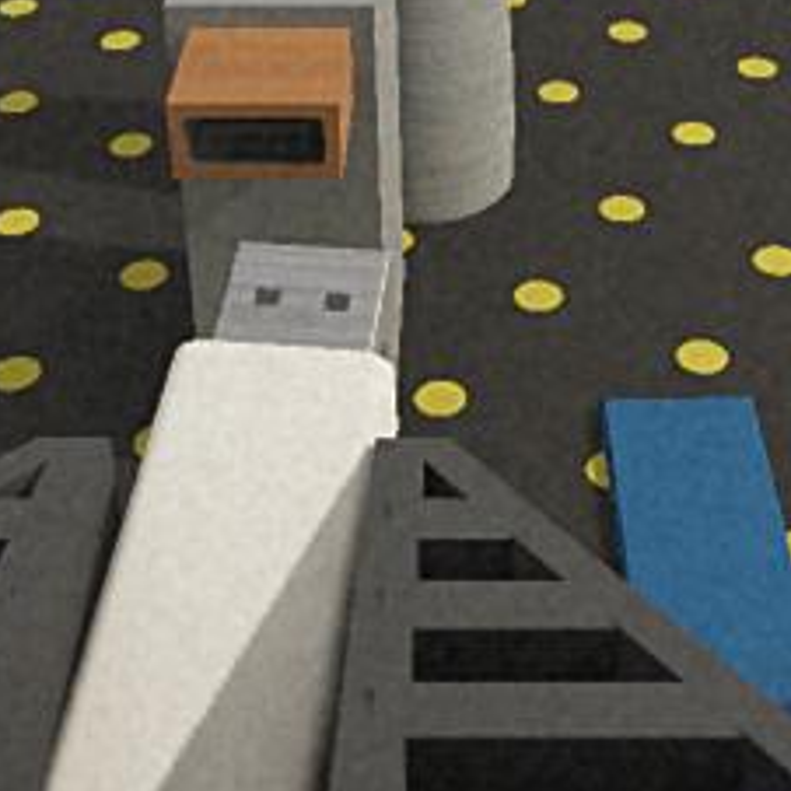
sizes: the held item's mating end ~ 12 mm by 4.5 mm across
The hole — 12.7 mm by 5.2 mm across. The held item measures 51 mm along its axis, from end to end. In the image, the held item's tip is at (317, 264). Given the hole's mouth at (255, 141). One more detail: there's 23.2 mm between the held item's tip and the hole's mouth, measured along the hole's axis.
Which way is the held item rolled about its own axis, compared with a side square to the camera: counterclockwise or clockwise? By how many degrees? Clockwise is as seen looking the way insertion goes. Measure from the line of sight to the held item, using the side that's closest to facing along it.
counterclockwise, 13°
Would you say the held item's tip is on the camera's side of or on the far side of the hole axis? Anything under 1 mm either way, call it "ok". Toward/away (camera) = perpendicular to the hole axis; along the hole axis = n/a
camera's side
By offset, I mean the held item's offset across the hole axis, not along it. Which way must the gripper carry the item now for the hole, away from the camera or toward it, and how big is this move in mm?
Away from the camera, 5 mm.
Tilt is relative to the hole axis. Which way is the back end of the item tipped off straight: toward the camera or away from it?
The back end is tipped away from the camera.
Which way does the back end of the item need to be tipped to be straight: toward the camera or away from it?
The back end needs to be tipped toward the camera.
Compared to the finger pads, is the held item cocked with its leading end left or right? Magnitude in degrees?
right, 6°
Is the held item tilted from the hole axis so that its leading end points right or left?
right
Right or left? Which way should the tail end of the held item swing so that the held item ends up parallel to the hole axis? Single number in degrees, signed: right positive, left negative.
3
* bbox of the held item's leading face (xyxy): [239, 239, 394, 289]
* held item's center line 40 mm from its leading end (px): (201, 752)
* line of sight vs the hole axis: 33°
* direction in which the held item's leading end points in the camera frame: [0.10, -0.62, 0.78]
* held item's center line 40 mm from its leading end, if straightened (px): (257, 678)
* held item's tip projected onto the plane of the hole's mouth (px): (339, 111)
